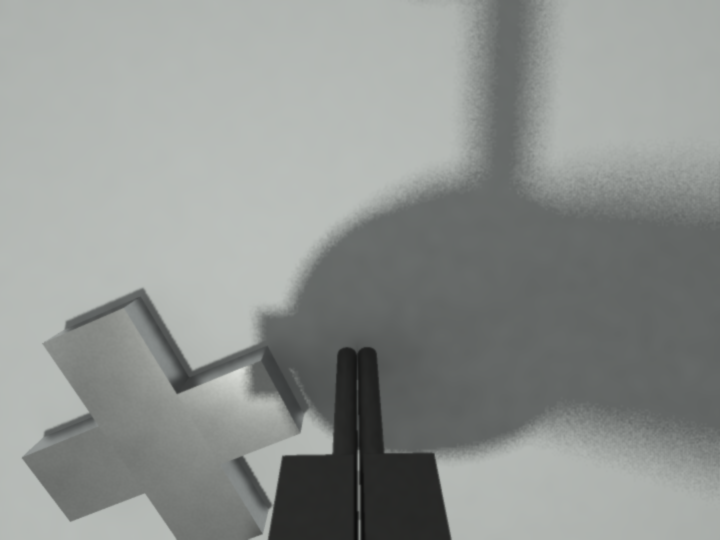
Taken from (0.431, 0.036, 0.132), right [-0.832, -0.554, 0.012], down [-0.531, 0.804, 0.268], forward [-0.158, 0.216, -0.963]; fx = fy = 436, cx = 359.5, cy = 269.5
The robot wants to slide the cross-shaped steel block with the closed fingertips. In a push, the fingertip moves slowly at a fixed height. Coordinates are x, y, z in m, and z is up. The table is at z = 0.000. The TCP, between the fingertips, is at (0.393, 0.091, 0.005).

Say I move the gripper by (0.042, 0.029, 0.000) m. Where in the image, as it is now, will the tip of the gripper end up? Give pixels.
(197, 366)

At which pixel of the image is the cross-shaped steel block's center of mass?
(167, 435)

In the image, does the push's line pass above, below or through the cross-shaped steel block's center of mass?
Above it

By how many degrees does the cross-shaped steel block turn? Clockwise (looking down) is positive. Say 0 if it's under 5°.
-20
